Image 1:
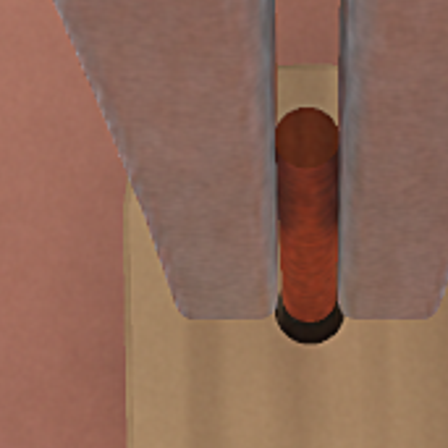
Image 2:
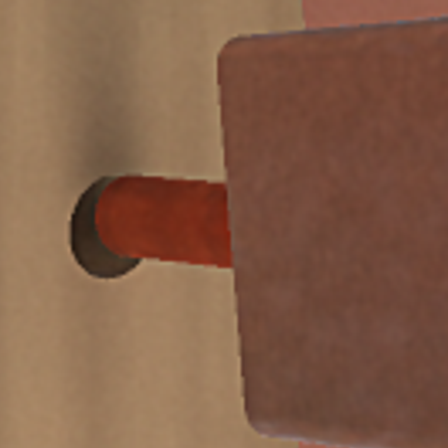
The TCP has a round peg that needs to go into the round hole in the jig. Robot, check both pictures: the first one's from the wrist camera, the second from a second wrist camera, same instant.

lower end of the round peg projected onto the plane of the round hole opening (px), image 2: (112, 211)
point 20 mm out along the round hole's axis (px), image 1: (310, 247)
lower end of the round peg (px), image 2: (128, 215)
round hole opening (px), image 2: (112, 226)
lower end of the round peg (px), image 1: (309, 295)

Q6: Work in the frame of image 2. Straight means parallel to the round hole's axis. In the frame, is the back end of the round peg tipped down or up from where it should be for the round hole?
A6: up

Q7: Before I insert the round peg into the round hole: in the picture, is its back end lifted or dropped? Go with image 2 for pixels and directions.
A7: Lifted
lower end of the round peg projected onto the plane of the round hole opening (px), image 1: (309, 299)
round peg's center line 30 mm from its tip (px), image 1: (307, 149)
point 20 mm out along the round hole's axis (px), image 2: (397, 298)
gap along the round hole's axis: 1.3 mm
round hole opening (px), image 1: (310, 309)
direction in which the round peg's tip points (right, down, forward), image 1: [0.01, 0.20, 0.98]
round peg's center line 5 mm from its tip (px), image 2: (194, 222)

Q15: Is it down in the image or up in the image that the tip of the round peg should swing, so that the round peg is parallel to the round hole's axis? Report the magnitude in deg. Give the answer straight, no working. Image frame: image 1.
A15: up, 6 degrees

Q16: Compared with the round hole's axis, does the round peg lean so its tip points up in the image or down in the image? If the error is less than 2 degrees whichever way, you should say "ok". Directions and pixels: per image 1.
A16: down
